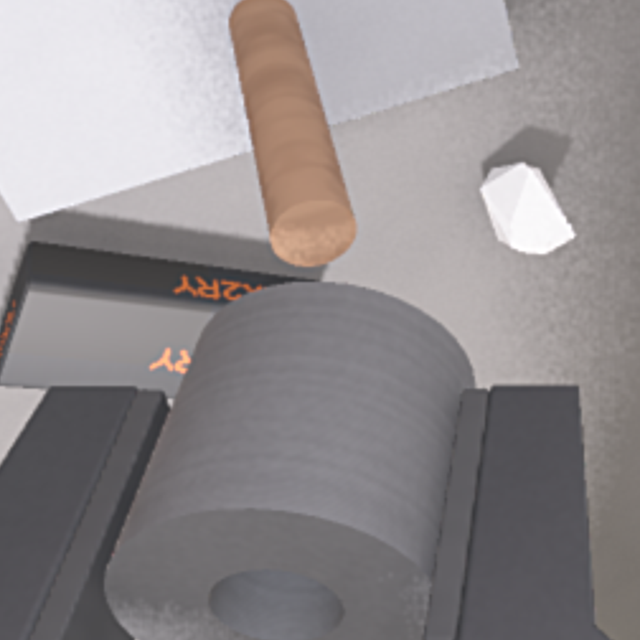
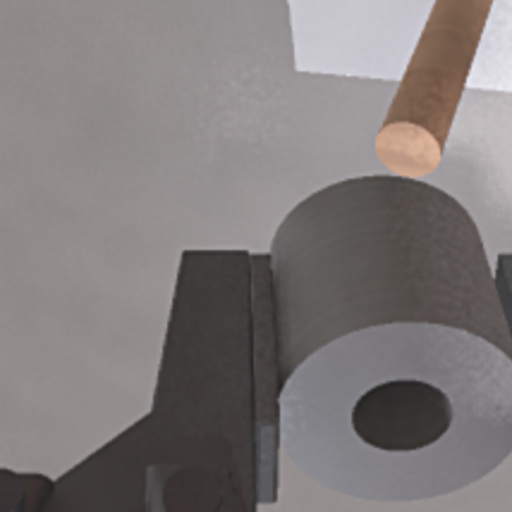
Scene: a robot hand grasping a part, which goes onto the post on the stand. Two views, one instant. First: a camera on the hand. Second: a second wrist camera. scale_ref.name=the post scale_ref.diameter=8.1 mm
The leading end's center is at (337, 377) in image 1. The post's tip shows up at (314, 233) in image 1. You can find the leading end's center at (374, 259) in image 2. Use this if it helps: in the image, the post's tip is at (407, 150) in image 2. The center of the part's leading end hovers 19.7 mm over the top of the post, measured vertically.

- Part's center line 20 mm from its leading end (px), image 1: (279, 594)
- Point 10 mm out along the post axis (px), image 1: (330, 301)
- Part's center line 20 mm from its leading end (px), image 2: (400, 408)
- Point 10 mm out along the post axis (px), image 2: (388, 200)
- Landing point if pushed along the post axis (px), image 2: (414, 153)
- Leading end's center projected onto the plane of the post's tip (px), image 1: (304, 233)
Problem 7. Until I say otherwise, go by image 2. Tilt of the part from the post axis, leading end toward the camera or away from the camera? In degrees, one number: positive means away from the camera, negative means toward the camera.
6
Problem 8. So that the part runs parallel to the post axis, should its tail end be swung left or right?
Left
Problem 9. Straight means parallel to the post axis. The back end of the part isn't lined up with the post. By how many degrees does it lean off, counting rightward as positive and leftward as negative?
+20°
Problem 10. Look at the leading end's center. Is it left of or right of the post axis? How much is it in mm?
Right, 1 mm
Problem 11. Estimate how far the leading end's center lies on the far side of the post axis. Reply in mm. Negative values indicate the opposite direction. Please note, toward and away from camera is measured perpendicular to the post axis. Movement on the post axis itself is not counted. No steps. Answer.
0
